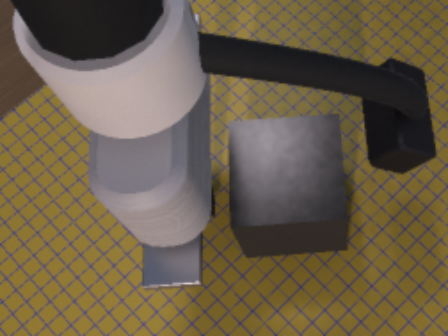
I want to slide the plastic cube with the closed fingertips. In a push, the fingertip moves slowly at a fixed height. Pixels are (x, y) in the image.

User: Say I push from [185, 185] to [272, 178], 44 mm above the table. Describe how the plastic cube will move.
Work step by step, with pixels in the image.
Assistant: In the image, it goes mostly right.
The center of mass is at [290, 188]. Projected to the push's height, it's at [288, 177].
The push's line passes through the center of mass.
Pushing right, through the center of mass, slides it with almost no turn.
Answer: It slides along with almost no turn.
